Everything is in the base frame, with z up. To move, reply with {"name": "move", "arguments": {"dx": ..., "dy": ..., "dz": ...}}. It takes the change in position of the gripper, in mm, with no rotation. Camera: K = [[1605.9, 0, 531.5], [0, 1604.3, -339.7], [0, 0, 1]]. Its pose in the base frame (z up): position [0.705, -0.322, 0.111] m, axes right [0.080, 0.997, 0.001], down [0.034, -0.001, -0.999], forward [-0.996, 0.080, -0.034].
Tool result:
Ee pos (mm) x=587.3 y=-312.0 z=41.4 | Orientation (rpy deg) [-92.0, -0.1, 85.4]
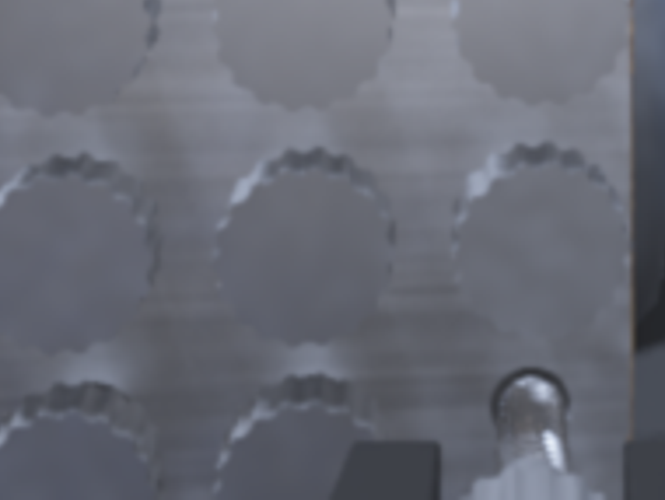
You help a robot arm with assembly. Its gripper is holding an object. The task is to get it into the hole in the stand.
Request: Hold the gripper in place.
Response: {"name": "move", "arguments": {"dx": 0.0, "dy": 0.0, "dz": 0.0}}
